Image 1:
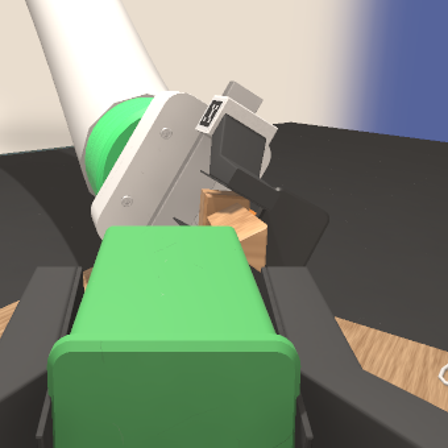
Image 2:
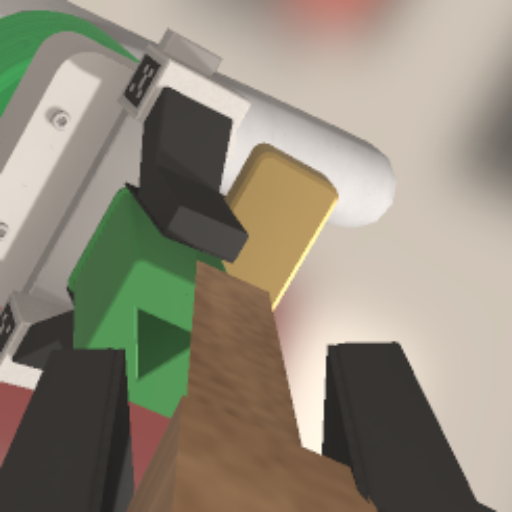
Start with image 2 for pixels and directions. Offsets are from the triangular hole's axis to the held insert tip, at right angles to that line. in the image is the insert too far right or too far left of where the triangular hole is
too far right

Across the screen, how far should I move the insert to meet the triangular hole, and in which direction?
12.7 mm to the left

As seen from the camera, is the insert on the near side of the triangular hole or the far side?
near

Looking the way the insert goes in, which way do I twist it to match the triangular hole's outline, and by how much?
Clockwise, 4°

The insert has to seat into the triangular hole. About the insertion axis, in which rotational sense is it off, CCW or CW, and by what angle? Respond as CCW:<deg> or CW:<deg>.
CCW:4

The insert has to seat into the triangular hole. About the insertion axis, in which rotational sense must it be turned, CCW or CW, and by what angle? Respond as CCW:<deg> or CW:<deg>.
CW:4

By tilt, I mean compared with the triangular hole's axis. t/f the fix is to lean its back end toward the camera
false

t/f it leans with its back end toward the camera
true

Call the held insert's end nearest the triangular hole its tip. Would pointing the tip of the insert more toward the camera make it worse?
No

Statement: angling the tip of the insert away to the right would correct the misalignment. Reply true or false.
false
